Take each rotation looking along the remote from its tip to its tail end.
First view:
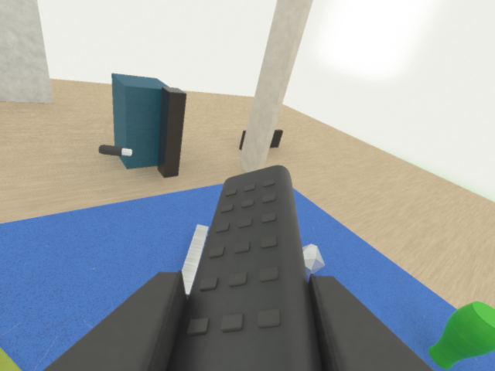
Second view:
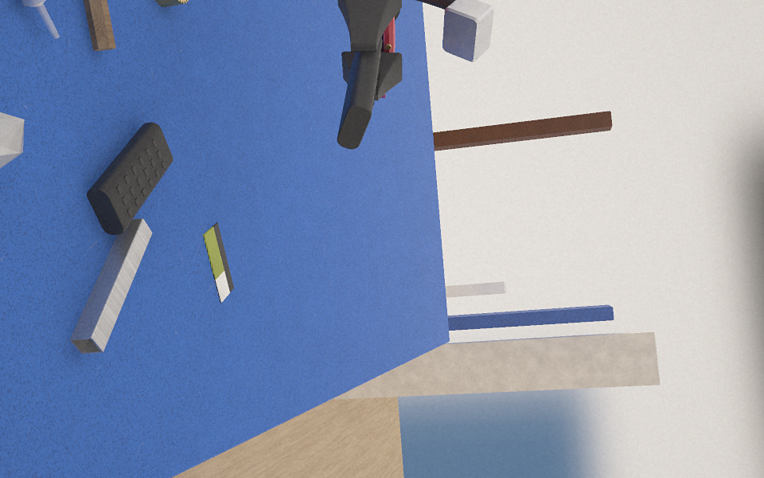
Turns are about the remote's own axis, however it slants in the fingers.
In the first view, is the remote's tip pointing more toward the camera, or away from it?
away
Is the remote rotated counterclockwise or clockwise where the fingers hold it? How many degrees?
20° clockwise
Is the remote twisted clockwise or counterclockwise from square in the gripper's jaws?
clockwise
